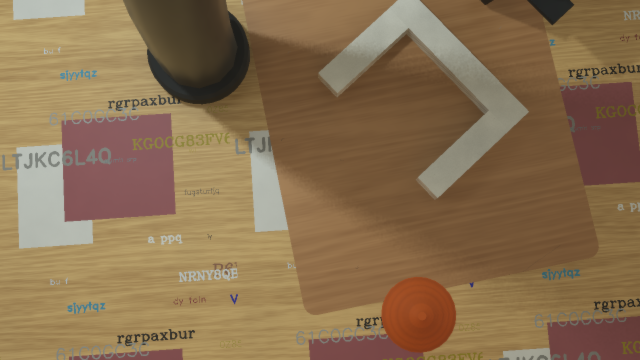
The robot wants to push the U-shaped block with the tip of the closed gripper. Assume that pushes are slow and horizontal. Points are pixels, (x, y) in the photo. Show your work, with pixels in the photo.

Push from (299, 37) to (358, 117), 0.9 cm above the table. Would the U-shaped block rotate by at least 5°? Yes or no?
Center of mass: (432, 84)
Looking along the push, its line passes 7.2 cm right of the center of mass.
Pushing on the right turns it counterclockwise.
Answer: Yes
